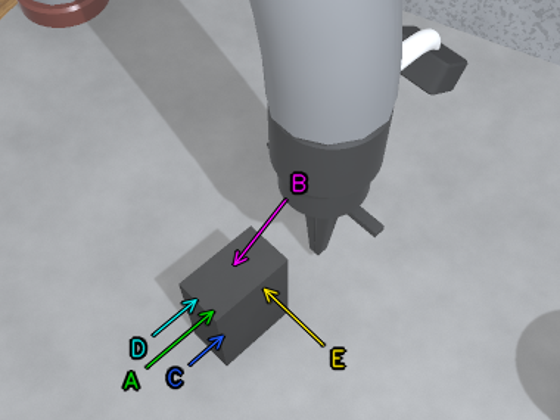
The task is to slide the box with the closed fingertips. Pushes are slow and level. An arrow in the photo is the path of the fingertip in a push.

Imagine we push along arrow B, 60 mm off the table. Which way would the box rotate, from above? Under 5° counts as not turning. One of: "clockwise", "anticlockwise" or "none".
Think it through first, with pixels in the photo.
The push goes from [285, 199] to [234, 264].
In the photo, it goes mostly down.
The center of mass is at [238, 299]. Projected to the push's height, it's at [236, 287].
The push's line passes left of the center of mass.
Pushing down, left of the center of mass, turns it counterclockwise.
Answer: anticlockwise
